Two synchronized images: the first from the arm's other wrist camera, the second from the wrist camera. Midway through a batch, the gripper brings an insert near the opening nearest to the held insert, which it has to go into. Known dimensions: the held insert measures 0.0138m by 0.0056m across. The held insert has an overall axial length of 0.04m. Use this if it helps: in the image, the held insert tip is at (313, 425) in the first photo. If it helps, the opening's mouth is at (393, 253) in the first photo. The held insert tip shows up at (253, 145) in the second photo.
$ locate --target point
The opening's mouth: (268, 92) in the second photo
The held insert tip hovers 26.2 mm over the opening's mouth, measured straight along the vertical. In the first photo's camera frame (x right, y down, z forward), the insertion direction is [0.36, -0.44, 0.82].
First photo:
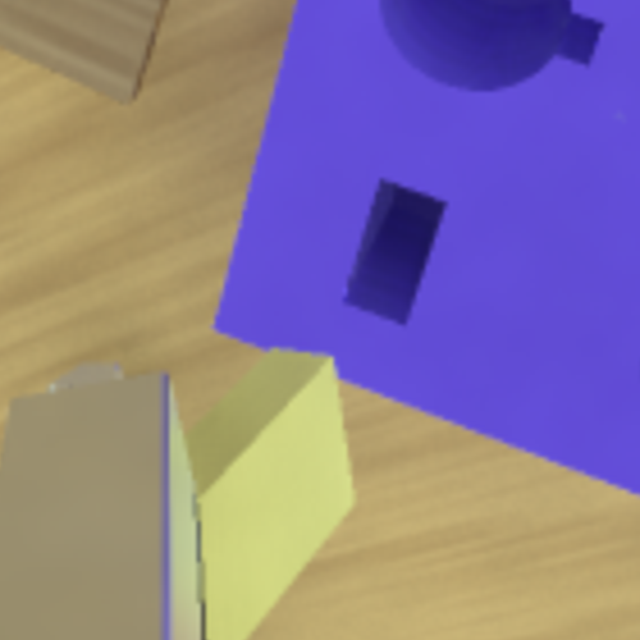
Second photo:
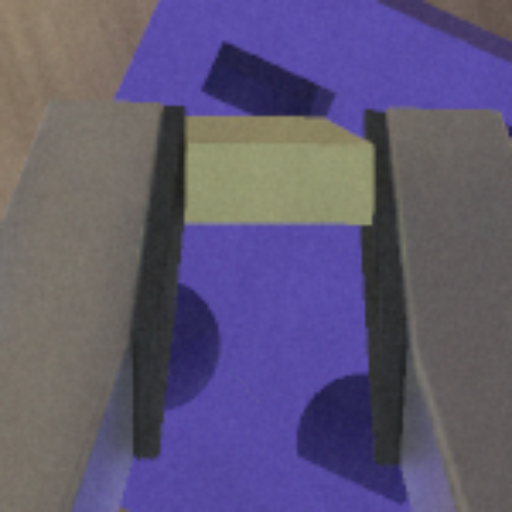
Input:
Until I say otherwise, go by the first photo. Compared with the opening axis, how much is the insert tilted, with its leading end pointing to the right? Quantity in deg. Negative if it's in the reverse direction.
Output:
11
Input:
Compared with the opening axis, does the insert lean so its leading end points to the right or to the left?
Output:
right
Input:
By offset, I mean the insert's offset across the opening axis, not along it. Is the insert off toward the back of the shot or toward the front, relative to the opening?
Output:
Toward the back
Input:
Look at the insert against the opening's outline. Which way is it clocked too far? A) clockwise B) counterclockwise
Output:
B
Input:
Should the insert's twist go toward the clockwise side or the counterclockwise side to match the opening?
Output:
clockwise
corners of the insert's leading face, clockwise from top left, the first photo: (272, 347), (333, 356), (355, 502), (295, 491)
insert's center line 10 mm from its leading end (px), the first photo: (255, 491)
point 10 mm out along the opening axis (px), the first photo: (366, 309)
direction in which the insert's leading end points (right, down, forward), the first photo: [0.53, -0.38, 0.76]
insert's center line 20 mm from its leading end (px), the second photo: (265, 161)
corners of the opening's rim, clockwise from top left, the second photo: (223, 40), (336, 93), (314, 144), (200, 91)
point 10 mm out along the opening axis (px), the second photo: (267, 112)
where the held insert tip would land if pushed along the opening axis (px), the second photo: (258, 87)
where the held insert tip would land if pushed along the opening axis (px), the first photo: (389, 265)
